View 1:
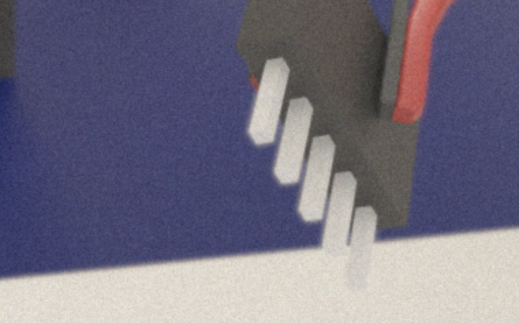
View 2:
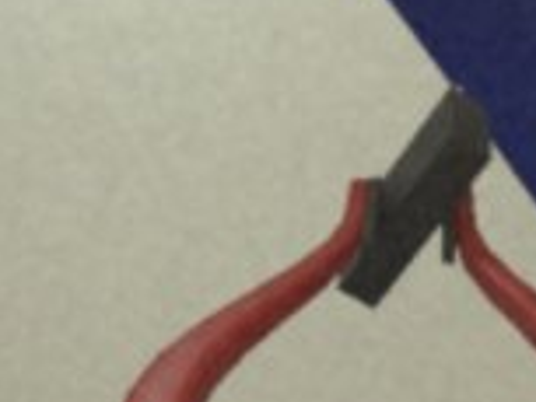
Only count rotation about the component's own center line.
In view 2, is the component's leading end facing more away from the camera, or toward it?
away

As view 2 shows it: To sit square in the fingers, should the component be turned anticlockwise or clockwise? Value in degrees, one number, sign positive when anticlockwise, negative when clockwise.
+30

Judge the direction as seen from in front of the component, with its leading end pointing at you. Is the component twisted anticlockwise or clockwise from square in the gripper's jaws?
anticlockwise
